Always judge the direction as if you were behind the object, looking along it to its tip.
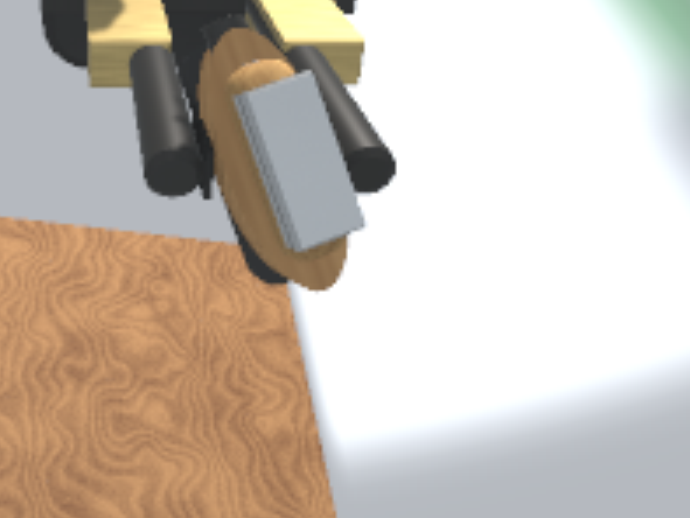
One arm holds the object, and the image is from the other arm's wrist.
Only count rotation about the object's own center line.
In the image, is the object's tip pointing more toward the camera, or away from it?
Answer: toward
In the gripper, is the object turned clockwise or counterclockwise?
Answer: clockwise
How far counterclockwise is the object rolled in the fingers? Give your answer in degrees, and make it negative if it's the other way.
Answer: -19
